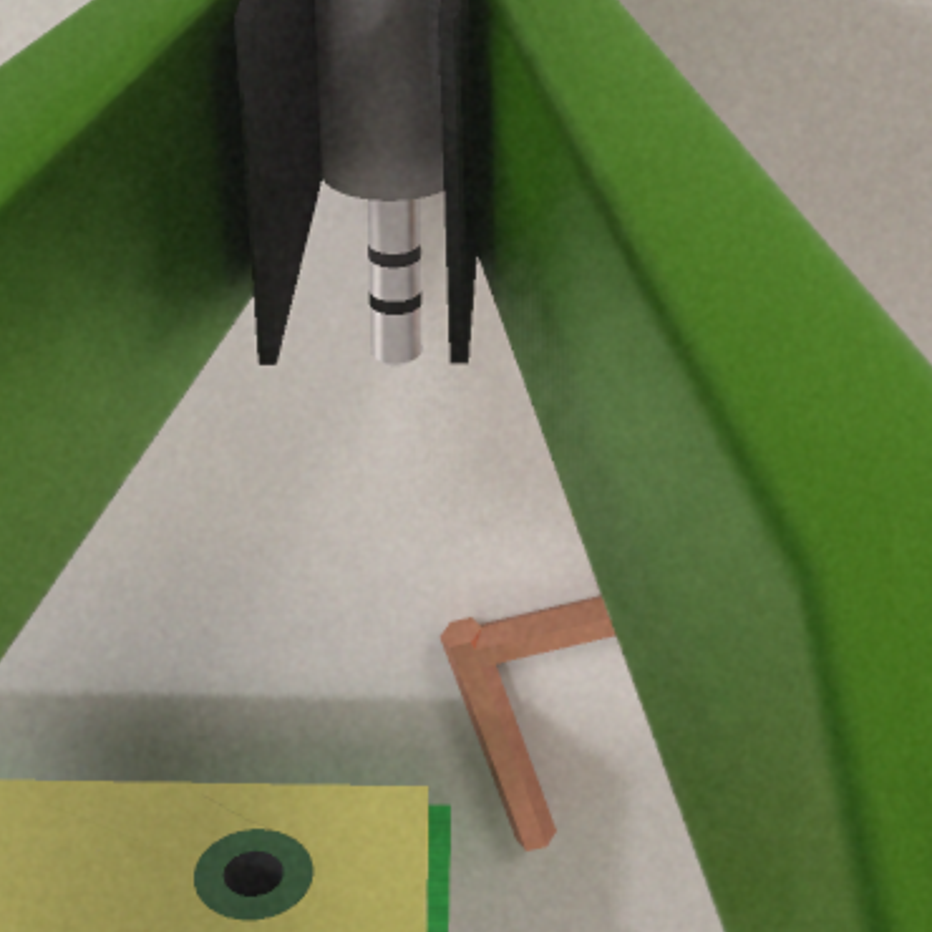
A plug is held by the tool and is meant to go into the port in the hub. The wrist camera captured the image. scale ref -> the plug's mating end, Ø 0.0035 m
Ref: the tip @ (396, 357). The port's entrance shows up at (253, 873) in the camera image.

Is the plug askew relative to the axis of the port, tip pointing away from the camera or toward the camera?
toward
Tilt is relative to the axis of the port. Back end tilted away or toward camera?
away
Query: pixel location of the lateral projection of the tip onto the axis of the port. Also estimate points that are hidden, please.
(242, 479)
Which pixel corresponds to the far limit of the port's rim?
(254, 851)
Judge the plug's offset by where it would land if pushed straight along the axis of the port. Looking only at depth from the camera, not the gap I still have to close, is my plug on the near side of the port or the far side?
It's on the far side.
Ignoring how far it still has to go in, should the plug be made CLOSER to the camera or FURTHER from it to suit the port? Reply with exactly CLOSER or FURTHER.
CLOSER
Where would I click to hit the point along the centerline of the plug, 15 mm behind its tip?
(392, 155)
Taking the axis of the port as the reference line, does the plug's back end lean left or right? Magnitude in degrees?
1° left
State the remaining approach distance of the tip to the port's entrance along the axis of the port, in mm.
32 mm
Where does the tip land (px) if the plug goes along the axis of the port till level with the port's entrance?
(394, 728)
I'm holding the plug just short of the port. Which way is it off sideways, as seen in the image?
Right.
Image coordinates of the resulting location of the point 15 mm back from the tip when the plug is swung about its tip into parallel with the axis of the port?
(398, 159)
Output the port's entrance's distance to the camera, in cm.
15.7 cm
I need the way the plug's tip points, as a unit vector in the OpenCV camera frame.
[0.00, 0.94, 0.35]
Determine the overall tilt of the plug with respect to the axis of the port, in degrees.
3
